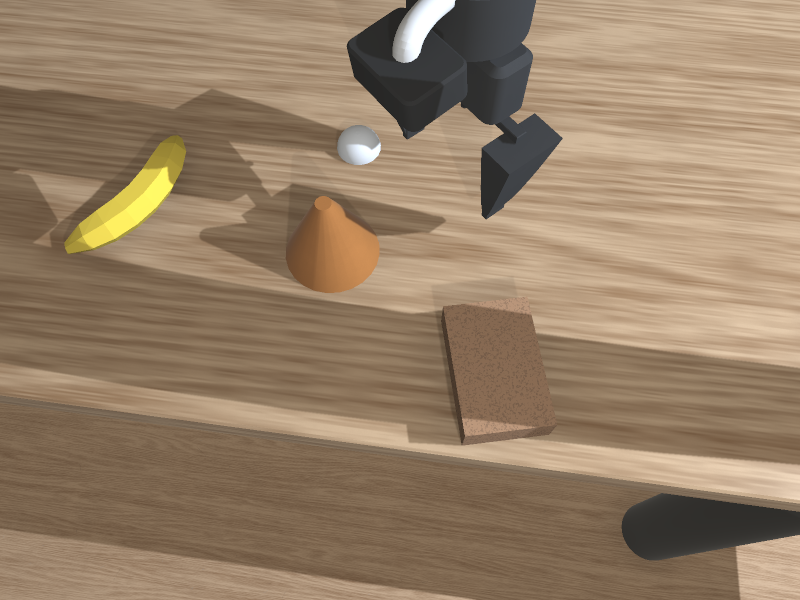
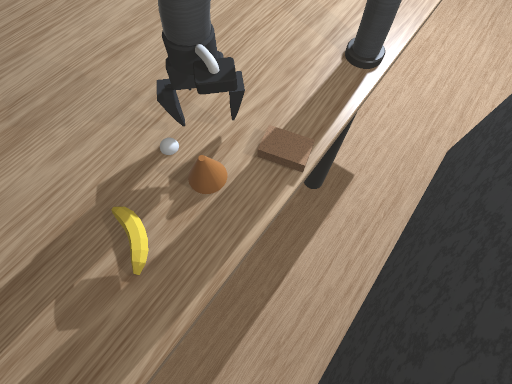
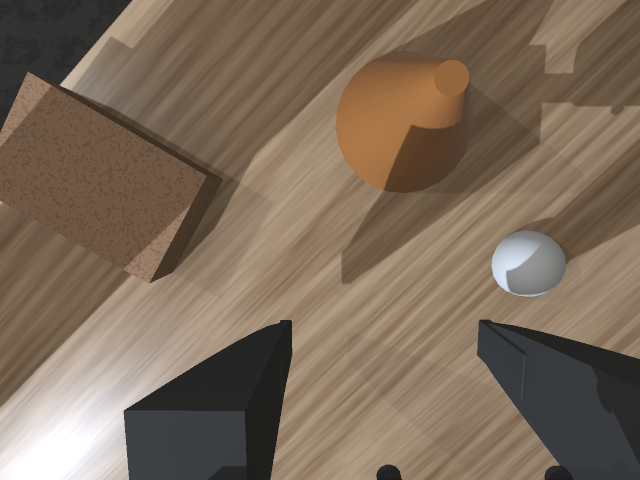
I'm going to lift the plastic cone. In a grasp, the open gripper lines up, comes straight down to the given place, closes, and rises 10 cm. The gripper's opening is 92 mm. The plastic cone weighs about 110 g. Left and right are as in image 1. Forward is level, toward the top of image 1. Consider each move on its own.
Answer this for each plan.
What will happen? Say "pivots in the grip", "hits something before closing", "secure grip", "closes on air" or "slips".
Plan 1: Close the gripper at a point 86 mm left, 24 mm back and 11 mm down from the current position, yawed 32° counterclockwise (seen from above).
slips
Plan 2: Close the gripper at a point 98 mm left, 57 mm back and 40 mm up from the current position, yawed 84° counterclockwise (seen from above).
closes on air
